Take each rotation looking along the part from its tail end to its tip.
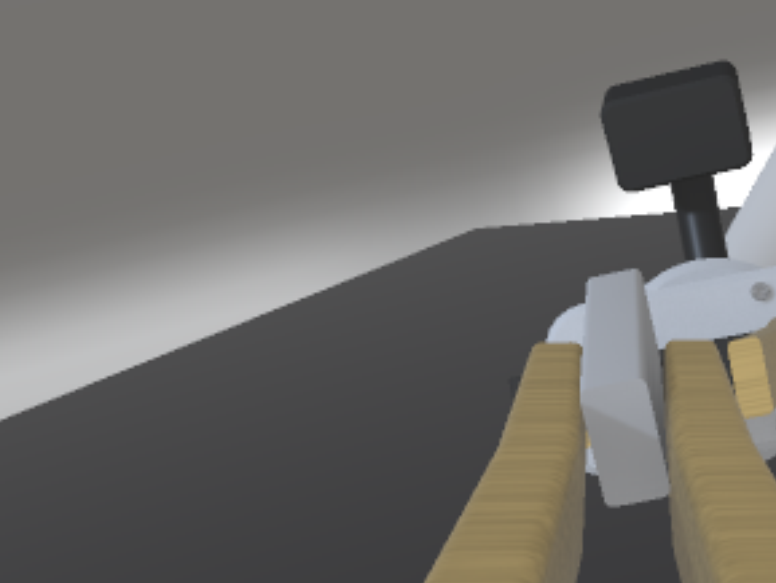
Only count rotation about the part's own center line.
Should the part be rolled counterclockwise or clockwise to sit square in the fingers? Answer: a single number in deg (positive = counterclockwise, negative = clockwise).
-11
